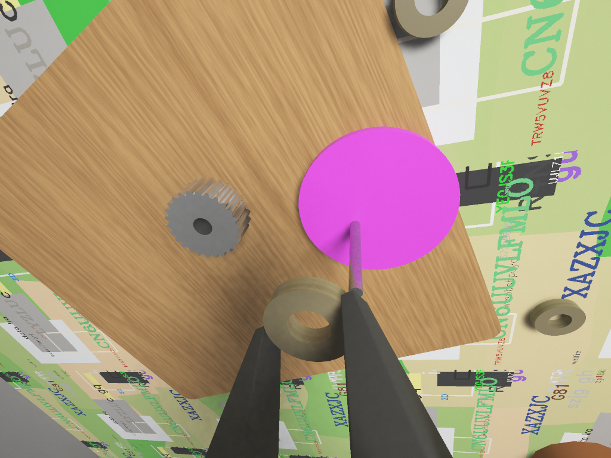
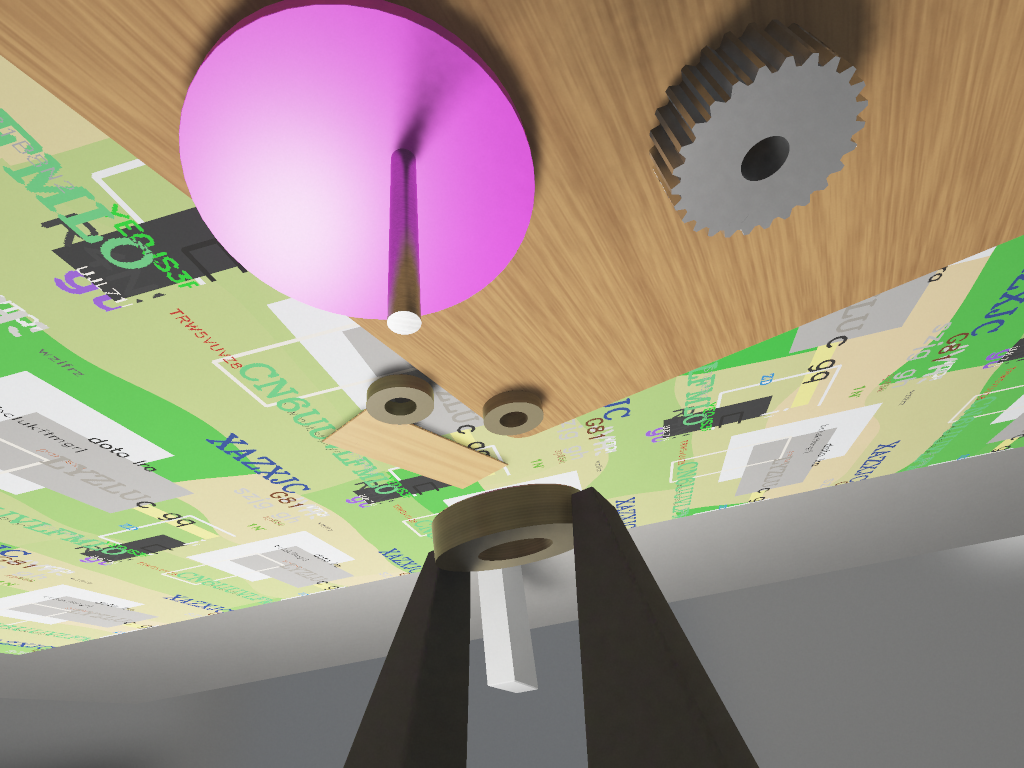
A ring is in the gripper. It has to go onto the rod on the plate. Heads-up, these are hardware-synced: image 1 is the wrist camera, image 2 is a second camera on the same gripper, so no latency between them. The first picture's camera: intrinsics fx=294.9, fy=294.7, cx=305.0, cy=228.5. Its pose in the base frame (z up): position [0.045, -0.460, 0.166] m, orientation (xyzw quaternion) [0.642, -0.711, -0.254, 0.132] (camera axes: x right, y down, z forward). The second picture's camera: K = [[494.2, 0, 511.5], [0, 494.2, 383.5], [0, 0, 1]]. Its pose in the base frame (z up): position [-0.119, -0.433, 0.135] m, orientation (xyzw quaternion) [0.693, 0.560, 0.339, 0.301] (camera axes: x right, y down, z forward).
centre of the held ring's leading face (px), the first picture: (312, 312)
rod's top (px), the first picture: (355, 293)
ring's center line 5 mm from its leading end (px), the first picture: (309, 323)
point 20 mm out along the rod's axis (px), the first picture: (355, 328)
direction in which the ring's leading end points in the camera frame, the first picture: [0.19, -0.45, 0.87]
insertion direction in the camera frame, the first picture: [0.14, -0.53, 0.84]
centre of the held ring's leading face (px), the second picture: (508, 512)
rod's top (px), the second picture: (404, 323)
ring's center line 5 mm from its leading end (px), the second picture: (513, 538)
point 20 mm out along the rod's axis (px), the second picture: (404, 408)
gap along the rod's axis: 32.4 mm
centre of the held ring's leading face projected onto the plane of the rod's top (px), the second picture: (490, 378)
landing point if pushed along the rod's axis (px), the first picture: (321, 253)

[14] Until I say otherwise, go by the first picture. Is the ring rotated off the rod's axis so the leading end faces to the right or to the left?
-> right

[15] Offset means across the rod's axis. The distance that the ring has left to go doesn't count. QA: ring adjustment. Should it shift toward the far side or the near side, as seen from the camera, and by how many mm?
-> Far side, 20.9 mm

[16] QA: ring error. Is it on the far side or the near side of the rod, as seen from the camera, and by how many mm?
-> Near side, 20.9 mm

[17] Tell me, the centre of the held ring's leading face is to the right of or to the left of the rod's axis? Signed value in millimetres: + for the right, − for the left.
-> -15.8

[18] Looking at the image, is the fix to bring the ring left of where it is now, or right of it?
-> The fix is to bring it right.

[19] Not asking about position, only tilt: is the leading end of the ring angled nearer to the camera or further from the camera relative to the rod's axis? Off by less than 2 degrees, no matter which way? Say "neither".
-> further

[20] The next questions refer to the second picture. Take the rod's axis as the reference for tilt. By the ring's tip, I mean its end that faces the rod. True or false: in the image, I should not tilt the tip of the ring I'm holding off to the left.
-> True

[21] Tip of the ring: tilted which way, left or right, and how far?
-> 3° to the left
